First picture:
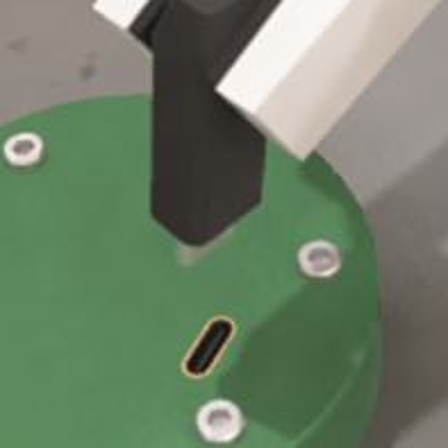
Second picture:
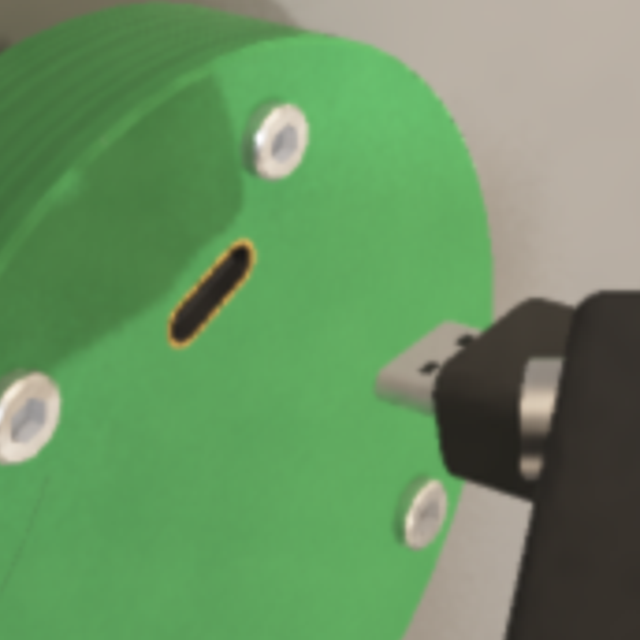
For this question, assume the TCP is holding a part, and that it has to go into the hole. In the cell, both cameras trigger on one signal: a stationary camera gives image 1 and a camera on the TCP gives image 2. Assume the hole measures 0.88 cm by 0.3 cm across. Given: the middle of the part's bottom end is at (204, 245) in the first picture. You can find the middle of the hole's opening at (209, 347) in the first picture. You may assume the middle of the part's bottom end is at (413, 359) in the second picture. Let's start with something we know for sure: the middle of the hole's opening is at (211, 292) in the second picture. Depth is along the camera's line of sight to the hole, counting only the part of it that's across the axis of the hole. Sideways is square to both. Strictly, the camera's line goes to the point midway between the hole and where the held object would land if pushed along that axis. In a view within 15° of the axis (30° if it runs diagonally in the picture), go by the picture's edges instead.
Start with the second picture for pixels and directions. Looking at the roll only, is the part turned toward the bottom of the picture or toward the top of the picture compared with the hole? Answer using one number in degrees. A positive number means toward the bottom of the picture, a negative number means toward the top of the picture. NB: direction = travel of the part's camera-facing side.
-17

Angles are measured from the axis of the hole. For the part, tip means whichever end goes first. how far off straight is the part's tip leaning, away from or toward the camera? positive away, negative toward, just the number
+6°

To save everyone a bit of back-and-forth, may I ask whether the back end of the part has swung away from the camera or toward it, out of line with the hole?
Toward

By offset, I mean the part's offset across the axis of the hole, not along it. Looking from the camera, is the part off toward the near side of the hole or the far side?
Near side

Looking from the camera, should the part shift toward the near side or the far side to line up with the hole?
Far side
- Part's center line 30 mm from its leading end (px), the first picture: (213, 65)
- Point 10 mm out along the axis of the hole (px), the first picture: (203, 297)
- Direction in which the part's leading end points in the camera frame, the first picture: [-0.09, 0.72, 0.69]
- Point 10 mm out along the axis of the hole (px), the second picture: (315, 325)
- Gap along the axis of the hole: 20 mm
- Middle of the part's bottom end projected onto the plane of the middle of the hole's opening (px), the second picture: (203, 293)
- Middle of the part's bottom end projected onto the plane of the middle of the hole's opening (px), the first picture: (216, 344)

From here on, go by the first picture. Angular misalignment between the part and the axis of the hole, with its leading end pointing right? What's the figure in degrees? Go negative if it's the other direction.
-6

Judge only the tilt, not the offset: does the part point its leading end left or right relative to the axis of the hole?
Left
